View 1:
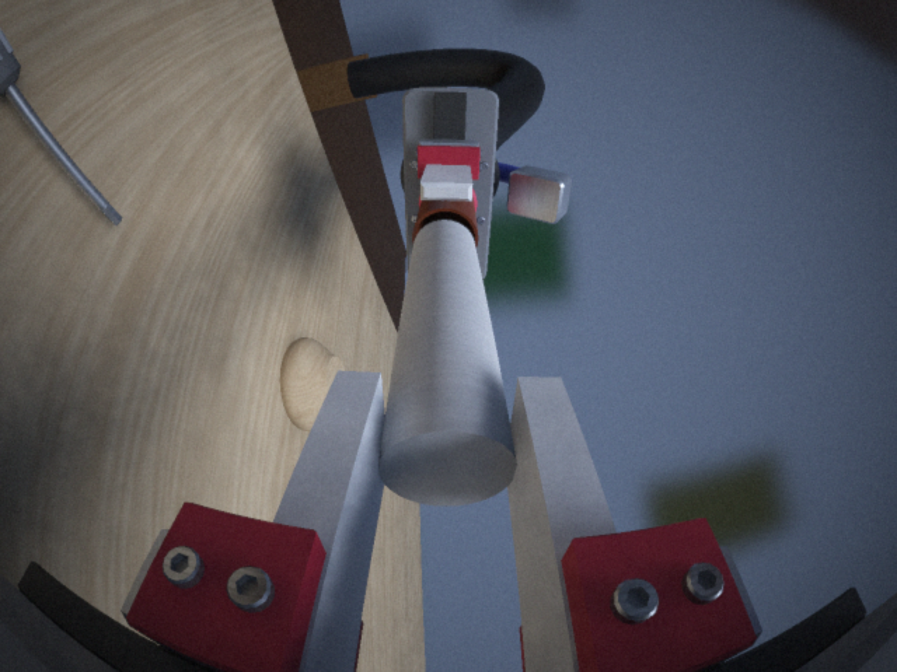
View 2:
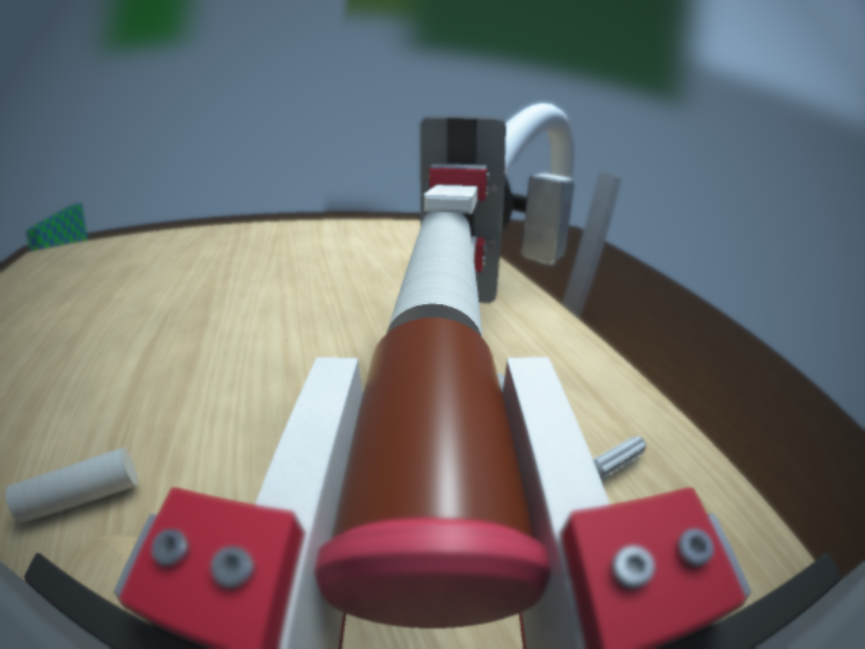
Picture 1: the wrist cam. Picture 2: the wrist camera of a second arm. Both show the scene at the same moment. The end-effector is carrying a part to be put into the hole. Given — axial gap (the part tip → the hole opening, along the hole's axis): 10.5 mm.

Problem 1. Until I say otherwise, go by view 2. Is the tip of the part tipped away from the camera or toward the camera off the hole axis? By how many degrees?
Away, 2 degrees
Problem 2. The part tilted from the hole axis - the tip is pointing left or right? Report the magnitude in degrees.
Left, 3 degrees
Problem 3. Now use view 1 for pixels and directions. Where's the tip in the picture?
[444, 249]
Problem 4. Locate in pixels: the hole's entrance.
[445, 239]
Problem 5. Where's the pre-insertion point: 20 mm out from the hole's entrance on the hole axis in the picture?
[443, 260]
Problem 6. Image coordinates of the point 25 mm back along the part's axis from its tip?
[444, 277]
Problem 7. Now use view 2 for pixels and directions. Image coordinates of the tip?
[433, 347]
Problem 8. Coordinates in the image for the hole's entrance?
[432, 372]
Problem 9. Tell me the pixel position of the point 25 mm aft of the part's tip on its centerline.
[438, 300]
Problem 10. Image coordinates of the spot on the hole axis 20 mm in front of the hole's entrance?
[432, 328]
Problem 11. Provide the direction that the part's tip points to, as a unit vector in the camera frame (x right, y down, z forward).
[-0.06, 0.52, -0.85]
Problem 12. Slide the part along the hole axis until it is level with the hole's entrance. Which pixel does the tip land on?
[433, 372]
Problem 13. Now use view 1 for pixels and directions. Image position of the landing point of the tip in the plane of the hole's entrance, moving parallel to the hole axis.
[445, 238]
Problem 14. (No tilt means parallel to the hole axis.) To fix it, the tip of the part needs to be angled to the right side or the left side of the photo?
It needs to be angled to the right side.
